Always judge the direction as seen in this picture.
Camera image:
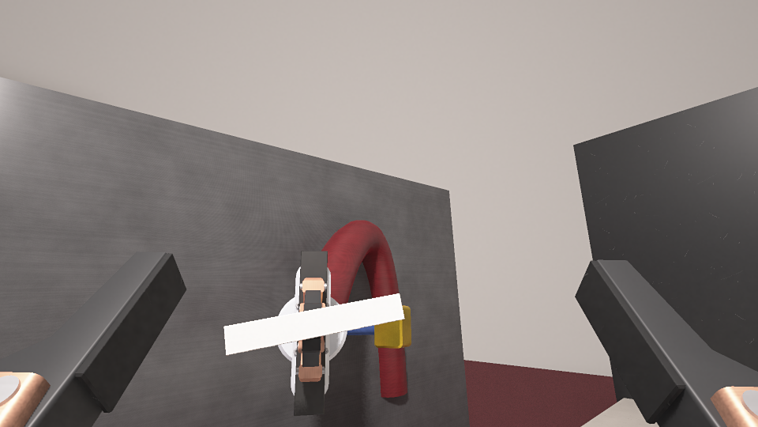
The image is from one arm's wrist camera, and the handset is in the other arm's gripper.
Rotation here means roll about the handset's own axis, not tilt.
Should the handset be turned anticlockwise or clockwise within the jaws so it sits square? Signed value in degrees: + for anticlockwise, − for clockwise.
-10
